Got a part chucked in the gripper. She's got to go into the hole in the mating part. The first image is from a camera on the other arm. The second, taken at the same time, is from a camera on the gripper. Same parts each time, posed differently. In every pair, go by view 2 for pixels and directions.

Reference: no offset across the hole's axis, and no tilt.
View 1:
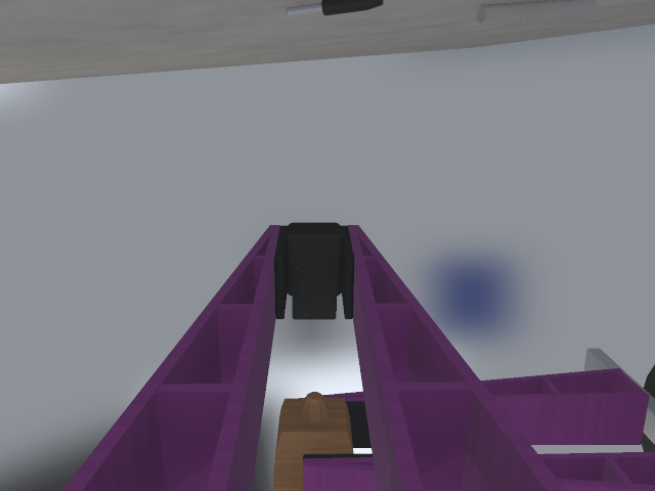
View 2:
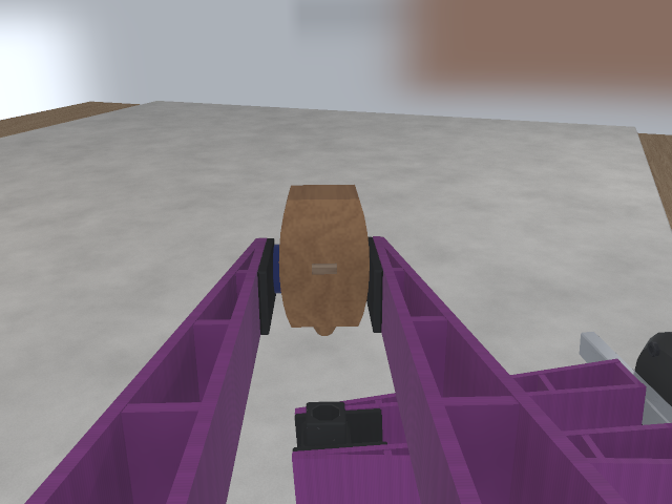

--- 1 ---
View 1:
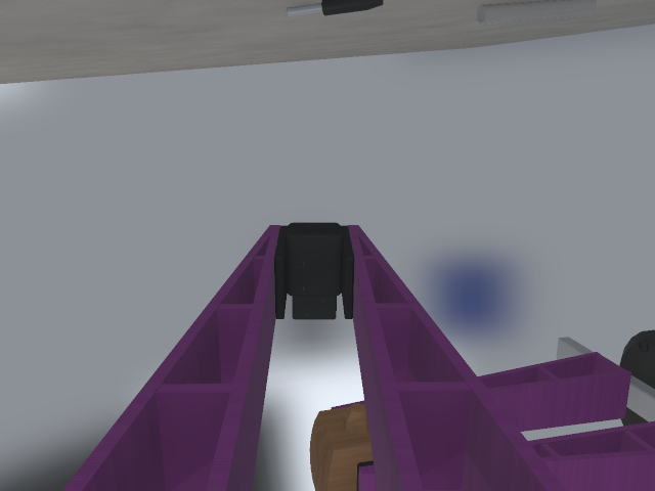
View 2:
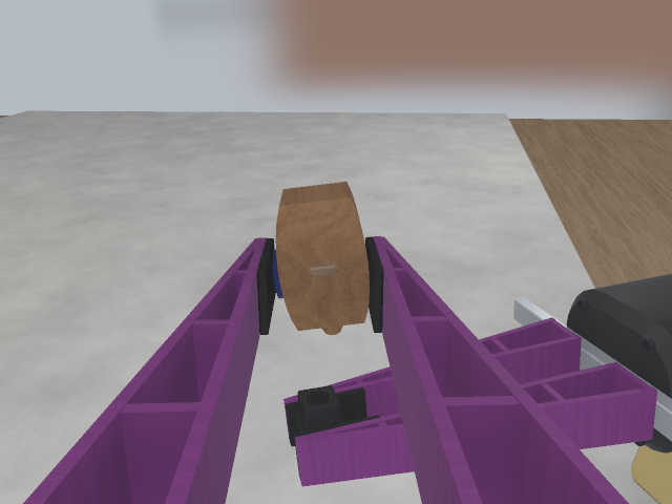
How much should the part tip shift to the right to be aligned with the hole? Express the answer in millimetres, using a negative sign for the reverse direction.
-5.3

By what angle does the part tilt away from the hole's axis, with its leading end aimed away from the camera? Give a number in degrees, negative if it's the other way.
1
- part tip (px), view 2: (333, 331)
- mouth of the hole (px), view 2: (318, 396)
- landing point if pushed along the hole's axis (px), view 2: (336, 416)
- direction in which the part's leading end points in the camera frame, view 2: [0.12, 0.94, 0.33]

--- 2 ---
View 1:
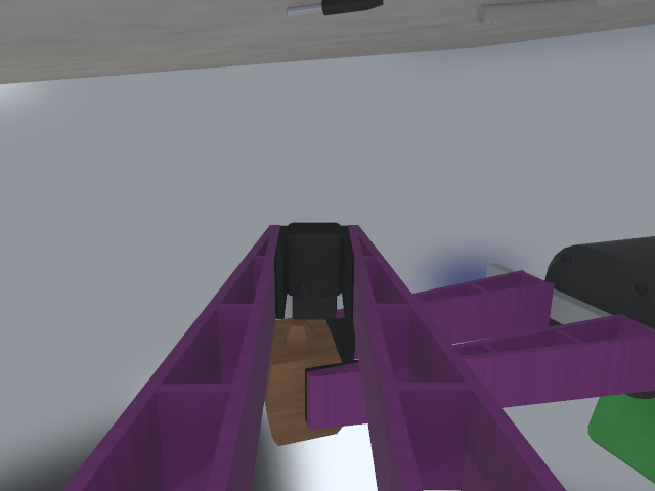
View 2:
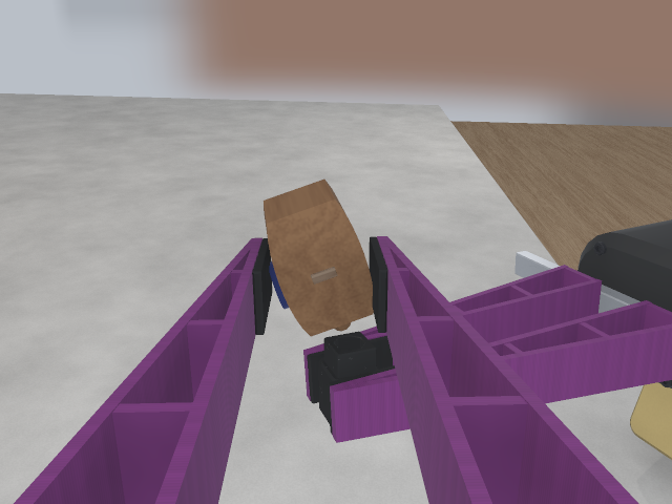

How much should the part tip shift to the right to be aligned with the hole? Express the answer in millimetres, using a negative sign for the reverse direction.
1.9

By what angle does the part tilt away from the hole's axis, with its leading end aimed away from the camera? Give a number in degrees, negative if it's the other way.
8
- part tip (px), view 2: (343, 326)
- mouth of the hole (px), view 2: (349, 342)
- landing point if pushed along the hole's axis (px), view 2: (343, 336)
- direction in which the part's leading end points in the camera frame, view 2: [0.30, 0.86, 0.42]
